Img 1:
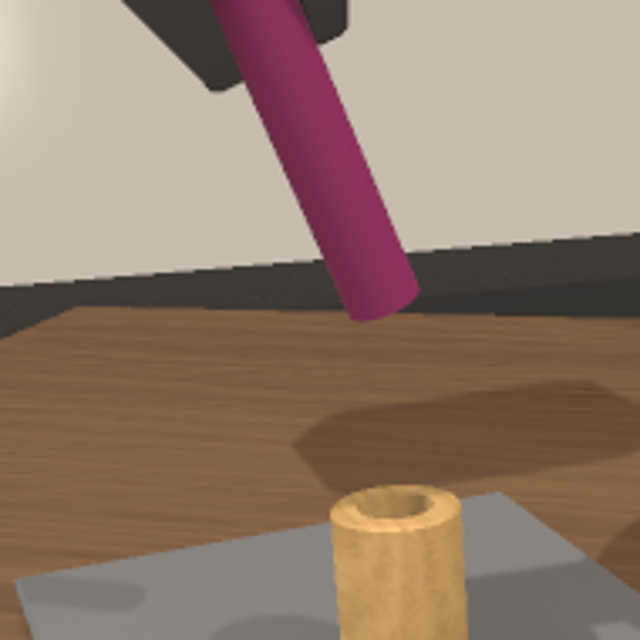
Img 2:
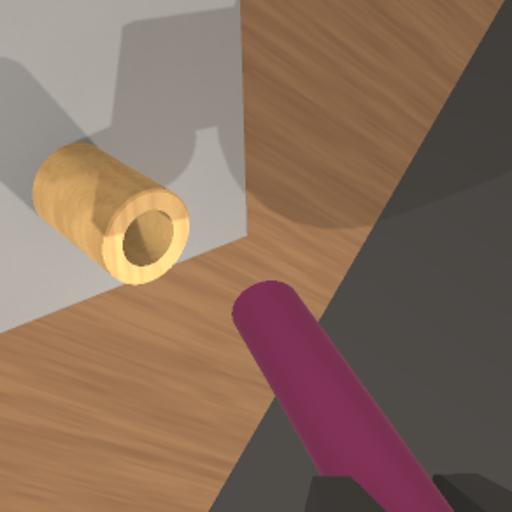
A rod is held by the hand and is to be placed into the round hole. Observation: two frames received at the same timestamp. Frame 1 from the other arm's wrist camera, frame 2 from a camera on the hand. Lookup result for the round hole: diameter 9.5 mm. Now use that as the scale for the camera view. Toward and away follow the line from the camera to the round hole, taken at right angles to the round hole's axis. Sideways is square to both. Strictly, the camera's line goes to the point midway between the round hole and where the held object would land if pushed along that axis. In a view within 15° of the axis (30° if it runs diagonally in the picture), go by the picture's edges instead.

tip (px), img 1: [384, 302]
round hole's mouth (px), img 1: [395, 505]
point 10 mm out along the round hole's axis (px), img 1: [390, 426]
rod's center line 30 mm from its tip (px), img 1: [277, 56]
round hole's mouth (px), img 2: [148, 238]
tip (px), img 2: [265, 309]
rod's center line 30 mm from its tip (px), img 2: [387, 498]
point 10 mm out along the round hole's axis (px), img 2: [189, 266]
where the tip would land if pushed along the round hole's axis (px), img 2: [151, 232]
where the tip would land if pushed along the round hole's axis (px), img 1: [397, 502]

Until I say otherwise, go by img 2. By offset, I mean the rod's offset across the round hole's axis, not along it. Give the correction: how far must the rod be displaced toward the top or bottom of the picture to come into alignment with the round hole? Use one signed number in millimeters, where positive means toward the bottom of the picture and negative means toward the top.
+1.0 mm

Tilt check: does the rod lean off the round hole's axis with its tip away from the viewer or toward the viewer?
away

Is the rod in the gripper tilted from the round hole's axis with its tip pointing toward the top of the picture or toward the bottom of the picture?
up

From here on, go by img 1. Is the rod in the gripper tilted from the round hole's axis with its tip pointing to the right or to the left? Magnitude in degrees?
right, 18.7°

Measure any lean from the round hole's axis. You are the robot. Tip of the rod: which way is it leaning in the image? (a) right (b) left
a
